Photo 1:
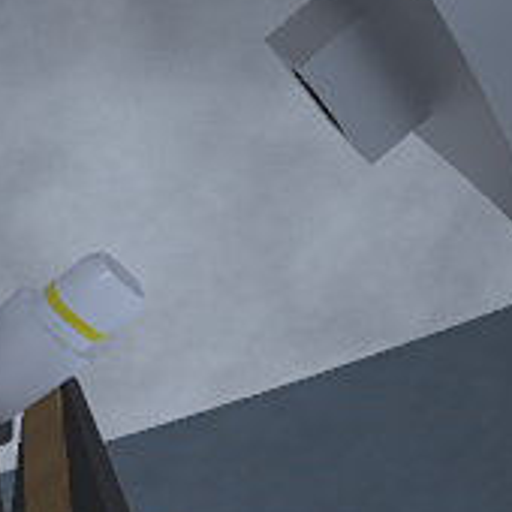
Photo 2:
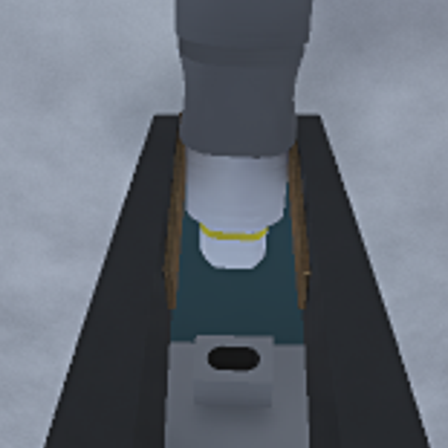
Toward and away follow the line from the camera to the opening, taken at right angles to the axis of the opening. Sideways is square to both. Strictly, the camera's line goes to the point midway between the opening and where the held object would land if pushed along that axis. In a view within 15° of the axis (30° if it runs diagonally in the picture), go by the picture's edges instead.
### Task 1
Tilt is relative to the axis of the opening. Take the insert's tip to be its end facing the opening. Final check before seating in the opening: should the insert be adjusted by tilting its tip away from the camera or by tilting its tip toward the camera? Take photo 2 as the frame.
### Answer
It should be adjusted by tilting its tip 2° away from the camera.
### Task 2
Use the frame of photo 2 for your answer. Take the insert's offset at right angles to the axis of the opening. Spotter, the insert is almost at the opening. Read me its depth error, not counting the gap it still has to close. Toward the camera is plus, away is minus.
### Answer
+1.9 mm
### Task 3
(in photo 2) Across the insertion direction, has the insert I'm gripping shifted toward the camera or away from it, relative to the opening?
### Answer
It has shifted toward the camera.
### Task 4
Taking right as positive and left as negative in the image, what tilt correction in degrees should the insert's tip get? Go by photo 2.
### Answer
2°
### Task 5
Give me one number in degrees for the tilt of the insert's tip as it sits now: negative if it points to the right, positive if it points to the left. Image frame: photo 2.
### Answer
+2°
